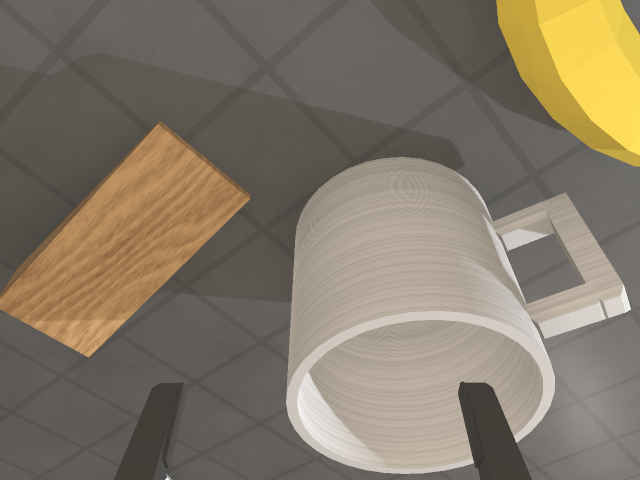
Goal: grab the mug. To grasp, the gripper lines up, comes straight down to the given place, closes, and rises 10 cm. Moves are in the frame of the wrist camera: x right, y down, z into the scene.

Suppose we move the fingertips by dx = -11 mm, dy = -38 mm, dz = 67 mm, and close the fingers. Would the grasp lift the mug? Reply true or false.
false
